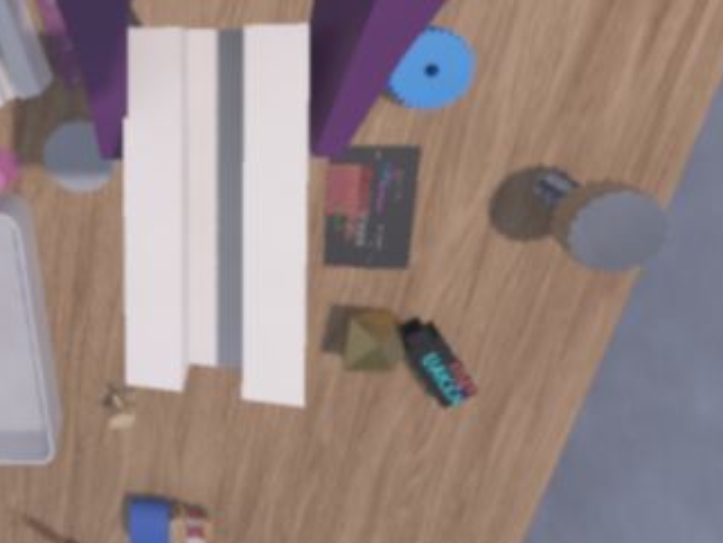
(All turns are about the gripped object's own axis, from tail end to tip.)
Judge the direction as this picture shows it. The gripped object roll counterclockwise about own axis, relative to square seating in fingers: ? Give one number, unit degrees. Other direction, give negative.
-13

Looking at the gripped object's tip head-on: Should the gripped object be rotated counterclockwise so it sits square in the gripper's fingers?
no

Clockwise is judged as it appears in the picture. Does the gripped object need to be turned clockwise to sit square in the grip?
no
